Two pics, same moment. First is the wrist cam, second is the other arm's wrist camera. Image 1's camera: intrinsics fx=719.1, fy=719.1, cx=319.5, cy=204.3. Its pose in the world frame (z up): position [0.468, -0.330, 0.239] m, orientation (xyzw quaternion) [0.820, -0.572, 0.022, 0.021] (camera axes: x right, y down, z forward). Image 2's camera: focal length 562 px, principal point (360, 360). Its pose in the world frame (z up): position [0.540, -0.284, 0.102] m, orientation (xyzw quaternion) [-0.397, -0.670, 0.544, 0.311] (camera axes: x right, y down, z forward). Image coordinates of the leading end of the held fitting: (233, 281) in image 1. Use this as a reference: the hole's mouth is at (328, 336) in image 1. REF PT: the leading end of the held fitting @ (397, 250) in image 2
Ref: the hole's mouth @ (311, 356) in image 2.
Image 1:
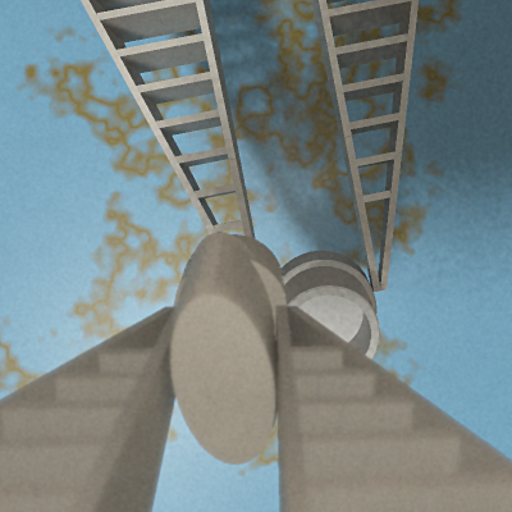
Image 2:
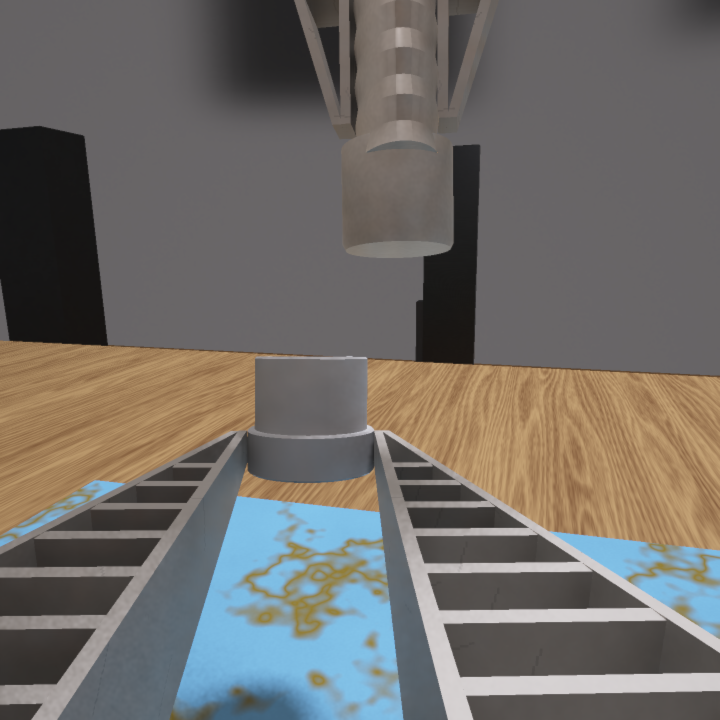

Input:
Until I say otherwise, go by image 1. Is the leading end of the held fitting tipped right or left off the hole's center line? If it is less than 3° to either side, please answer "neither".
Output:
neither
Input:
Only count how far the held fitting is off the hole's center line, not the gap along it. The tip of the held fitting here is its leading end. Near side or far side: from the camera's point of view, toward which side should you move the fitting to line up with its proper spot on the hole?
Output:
Far side
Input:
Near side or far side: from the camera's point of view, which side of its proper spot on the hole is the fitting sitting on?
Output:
Near side
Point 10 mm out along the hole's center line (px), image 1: (332, 354)
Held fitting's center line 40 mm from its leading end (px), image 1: (225, 366)
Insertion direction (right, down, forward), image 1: [-0.07, -0.21, 0.97]
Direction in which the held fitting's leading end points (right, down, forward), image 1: [-0.09, -0.19, 0.98]
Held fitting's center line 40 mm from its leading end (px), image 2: (394, 14)
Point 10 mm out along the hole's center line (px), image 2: (311, 309)
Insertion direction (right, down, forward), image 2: [0.00, 1.00, 0.01]
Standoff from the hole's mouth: 0.019 m
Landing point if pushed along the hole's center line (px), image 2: (397, 357)
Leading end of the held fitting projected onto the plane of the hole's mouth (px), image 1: (237, 254)
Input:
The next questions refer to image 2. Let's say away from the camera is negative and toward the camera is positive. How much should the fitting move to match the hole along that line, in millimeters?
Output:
-23 mm
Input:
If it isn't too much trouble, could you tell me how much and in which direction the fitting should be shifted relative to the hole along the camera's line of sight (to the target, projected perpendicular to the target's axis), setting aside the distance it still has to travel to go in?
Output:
23 mm away from the camera
